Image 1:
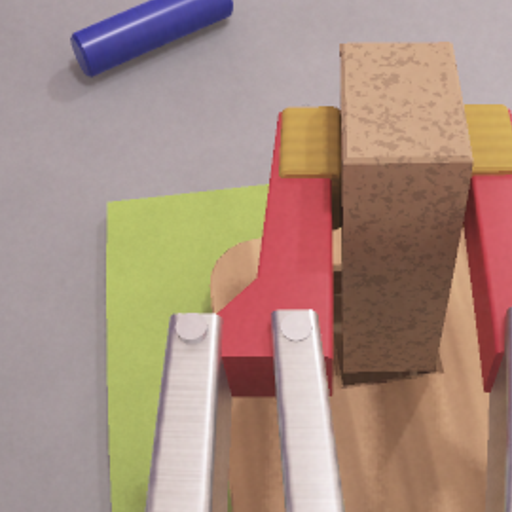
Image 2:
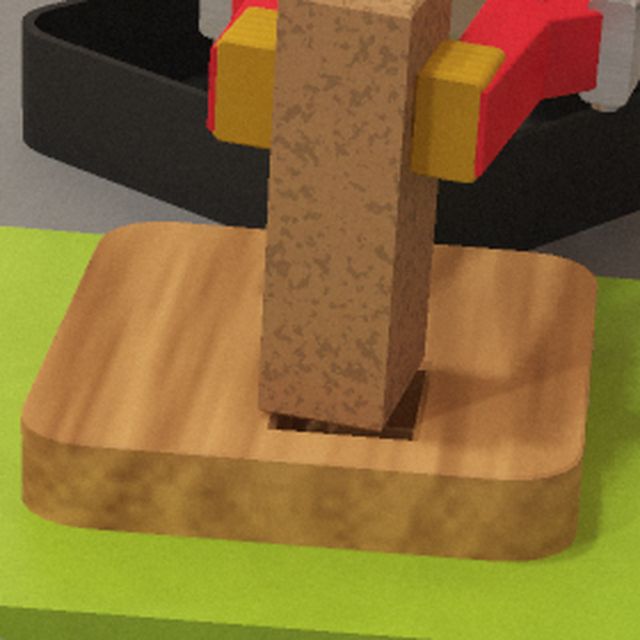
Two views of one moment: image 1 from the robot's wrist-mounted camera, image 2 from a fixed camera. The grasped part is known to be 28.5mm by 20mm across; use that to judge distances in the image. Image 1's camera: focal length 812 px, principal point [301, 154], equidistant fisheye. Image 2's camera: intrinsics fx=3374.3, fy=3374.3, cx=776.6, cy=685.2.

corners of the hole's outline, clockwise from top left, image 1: [322, 270], [409, 259], [438, 369], [343, 383]
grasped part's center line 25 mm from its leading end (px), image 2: [351, 243]

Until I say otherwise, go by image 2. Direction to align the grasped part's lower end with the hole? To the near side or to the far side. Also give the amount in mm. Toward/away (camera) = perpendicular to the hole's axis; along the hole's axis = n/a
0.7 mm to the near side
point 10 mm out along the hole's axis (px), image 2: [354, 336]
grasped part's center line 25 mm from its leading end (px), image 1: [391, 253]

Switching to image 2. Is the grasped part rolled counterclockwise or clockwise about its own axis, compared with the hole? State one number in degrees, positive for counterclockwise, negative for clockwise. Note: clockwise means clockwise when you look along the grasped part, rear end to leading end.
-9

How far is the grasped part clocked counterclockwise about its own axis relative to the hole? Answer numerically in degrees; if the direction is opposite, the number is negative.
-9

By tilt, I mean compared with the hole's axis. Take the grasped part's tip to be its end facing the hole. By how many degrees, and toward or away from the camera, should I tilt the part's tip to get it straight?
2 degrees, toward the camera.

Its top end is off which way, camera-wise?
Toward the camera.
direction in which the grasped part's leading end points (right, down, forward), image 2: [-0.12, 0.86, 0.50]
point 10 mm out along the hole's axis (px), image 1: [381, 296]
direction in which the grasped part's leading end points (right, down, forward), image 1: [0.04, 0.68, 0.73]
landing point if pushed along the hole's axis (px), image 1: [385, 319]

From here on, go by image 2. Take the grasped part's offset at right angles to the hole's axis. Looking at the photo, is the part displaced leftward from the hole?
Yes

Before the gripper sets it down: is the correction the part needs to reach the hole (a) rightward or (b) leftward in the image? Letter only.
a
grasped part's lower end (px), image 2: [342, 386]
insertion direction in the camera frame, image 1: [0.01, 0.65, 0.76]
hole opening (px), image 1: [378, 318]

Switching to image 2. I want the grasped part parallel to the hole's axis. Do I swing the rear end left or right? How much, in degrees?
1 deg left
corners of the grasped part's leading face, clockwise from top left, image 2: [308, 343], [418, 363], [377, 432], [263, 411]
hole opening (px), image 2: [352, 394]
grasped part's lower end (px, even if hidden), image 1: [386, 317]
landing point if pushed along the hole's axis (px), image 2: [342, 392]

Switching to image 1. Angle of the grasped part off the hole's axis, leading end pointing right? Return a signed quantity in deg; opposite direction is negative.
2

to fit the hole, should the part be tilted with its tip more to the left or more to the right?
left
